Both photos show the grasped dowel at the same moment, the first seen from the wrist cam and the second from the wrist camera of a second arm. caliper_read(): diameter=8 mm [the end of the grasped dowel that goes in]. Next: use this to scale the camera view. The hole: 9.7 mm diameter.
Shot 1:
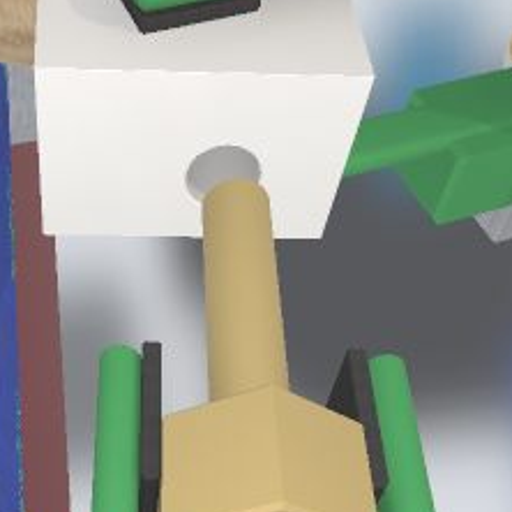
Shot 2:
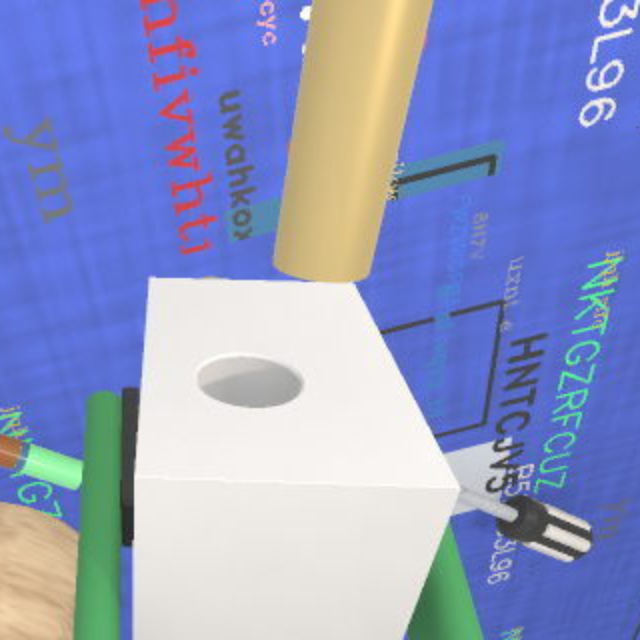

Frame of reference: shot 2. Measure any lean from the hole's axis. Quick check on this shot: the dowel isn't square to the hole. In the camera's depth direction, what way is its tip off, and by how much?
Toward the camera, 3°

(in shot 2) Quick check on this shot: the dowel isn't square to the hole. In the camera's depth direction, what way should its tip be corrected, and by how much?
Away from the camera, 3°

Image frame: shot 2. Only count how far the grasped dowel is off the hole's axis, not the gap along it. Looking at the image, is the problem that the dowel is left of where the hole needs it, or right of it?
It's right of it.
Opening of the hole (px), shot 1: (222, 178)
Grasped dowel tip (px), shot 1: (235, 206)
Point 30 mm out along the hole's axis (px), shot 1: (246, 361)
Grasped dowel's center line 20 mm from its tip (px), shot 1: (244, 334)
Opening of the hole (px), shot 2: (248, 378)
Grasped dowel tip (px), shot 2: (320, 266)
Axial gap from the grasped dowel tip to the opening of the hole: 10.7 mm
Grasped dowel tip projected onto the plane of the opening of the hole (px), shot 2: (300, 379)
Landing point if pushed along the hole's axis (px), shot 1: (227, 147)
